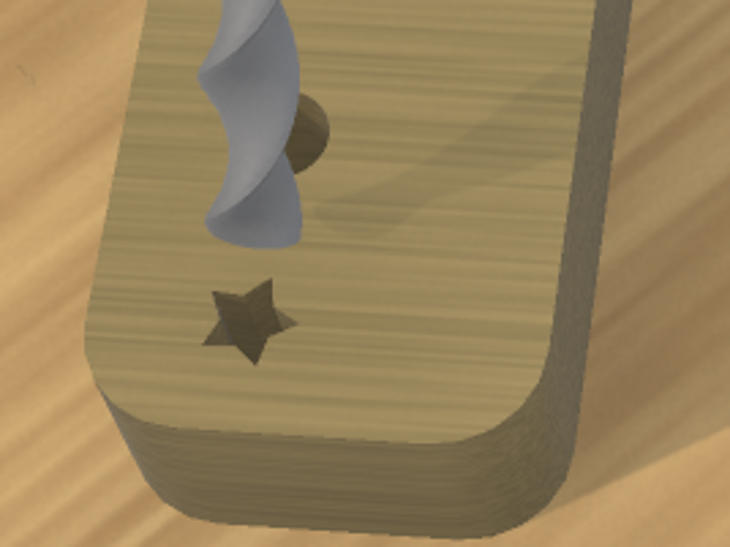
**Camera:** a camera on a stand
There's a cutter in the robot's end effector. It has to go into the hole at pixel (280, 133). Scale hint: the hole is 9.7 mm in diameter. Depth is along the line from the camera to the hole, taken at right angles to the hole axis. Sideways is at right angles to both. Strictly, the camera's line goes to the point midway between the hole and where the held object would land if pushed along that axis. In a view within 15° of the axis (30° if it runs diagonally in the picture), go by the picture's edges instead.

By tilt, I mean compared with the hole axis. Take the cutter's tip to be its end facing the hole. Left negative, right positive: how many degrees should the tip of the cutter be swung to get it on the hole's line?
11°
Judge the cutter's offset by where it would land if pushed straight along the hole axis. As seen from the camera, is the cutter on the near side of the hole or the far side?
near
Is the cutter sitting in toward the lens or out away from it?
in
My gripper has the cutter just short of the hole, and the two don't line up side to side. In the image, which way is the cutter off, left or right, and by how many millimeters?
Left, 6 mm
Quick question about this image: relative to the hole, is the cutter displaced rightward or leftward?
It's displaced leftward.
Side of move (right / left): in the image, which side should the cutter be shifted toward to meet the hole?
Right
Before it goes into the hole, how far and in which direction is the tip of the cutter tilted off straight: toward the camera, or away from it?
4° toward the camera
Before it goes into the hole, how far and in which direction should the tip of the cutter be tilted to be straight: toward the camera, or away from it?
4° away from the camera
